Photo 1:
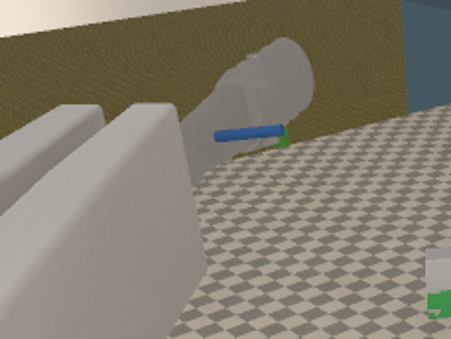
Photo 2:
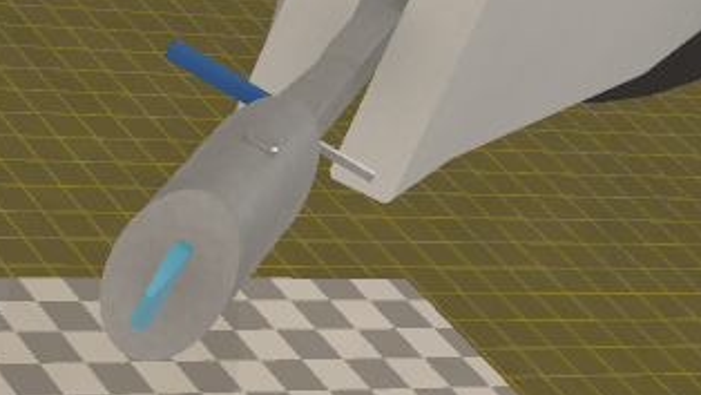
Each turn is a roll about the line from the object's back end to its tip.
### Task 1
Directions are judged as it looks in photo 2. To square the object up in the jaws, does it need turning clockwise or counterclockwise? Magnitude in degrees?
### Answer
Counterclockwise, 5°
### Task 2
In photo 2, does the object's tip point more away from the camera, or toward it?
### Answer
Toward
